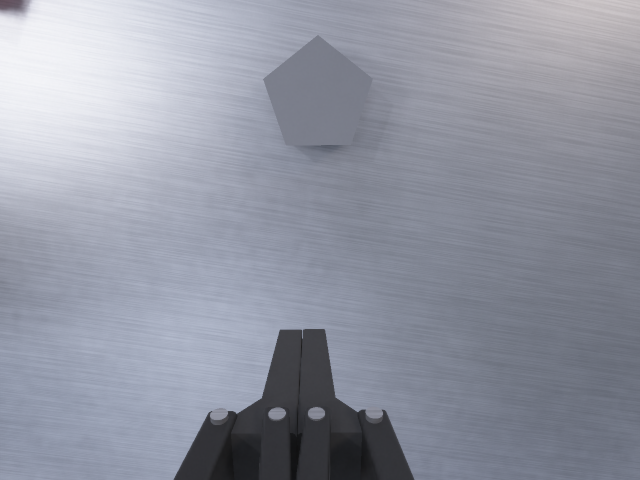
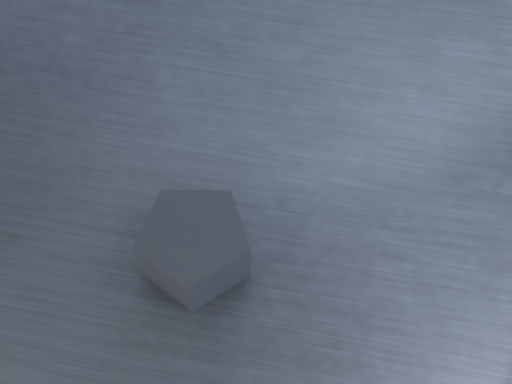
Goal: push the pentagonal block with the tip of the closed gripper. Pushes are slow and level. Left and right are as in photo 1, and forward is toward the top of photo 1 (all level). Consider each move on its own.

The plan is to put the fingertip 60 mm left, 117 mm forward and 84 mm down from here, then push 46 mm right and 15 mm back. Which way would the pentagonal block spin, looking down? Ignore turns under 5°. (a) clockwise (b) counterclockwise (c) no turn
c

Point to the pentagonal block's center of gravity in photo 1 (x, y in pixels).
(317, 99)

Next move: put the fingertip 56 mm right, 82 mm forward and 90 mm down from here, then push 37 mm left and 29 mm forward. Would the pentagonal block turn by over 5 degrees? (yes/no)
yes

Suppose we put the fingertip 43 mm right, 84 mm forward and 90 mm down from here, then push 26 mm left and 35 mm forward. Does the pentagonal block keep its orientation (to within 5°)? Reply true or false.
false

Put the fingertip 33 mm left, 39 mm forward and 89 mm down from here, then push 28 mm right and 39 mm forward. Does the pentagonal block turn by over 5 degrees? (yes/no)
no

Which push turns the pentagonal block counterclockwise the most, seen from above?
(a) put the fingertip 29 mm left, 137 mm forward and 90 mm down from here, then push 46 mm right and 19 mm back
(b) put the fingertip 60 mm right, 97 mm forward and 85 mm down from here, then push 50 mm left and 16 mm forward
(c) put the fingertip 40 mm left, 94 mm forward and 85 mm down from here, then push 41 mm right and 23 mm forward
(b)
